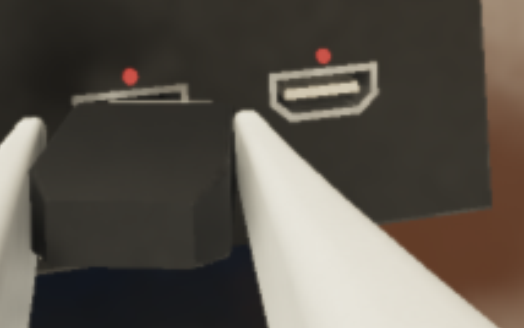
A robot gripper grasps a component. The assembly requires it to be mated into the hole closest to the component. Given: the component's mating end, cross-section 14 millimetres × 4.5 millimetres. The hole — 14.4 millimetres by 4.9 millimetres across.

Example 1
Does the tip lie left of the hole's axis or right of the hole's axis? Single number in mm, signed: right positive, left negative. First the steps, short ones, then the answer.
Tip at (161, 118), hole at (131, 114)
Gap along the axis ≈ 2.7 mm
Pushed straight in, it lands at (156, 110)
Its miss has a component of 25.3 px right
Scale that way ≈ 7.05 px/mm
Offset = 25.3 / 7.05 = 3.6 mm
Answer: 3.6

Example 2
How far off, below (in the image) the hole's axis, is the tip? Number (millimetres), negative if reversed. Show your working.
Tip at (161, 118), hole at (131, 114)
Gap along the axis ≈ 2.7 mm
Pushed straight in, it lands at (156, 110)
Its miss has a component of 2.1 px up in the image
Scale that way ≈ 7.36 px/mm
Offset = 2.1 / 7.36 = 0.3 mm
Answer: -0.3

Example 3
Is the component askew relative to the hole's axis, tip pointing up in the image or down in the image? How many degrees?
6° down

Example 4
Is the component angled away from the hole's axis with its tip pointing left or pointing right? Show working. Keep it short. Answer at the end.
Tip at (161, 118)
30 mm back along its center line: (133, 194)
If it were straight, that would be at (232, 222)
The difference has a component of 93.9 px left
At about 9.07 px/mm, that's 93.9 / 9.07 = 10.4 mm
Its rear end leans asin(10.4 / 30) = 20° that way, so its tip points right
Answer: Right

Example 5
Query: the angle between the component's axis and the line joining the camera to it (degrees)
16
